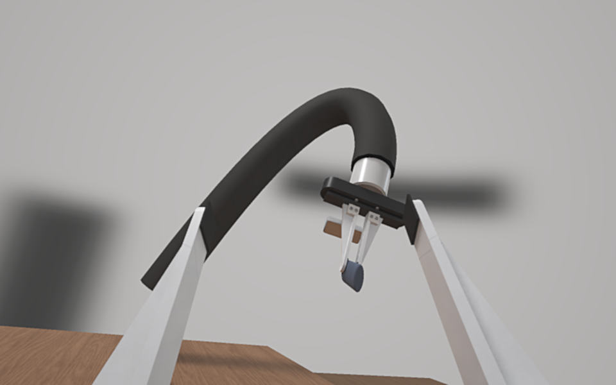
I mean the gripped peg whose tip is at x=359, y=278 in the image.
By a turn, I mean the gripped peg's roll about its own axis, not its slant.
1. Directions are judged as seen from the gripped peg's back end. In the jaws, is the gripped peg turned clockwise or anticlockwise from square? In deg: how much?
12 deg clockwise
